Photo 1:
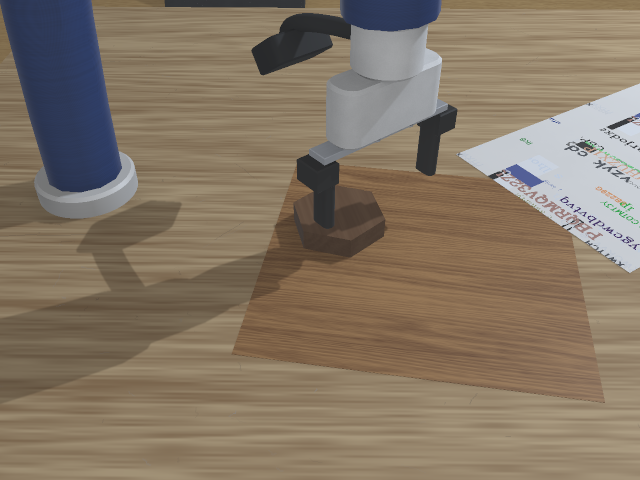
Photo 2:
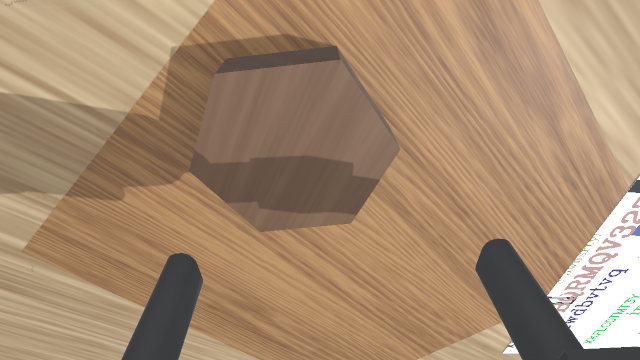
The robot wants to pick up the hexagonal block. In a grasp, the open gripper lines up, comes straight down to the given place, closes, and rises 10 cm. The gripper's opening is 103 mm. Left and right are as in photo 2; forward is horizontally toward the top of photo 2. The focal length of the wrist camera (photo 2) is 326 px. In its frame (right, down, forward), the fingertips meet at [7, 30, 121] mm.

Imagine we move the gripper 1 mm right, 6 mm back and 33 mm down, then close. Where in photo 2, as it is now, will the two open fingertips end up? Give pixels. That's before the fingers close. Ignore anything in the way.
[224, 219] and [445, 209]

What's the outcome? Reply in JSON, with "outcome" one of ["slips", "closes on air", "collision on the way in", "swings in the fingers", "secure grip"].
{"outcome": "slips"}

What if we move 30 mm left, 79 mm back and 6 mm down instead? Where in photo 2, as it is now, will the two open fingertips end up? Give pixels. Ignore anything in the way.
[177, 359] and [374, 350]

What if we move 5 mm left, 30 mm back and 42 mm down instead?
[225, 242] and [418, 233]

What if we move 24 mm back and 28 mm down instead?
[226, 254] and [438, 244]

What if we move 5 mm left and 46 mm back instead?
[211, 336] and [438, 325]

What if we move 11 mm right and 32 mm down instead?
[245, 211] and [471, 201]

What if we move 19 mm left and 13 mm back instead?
[158, 290] and [420, 278]
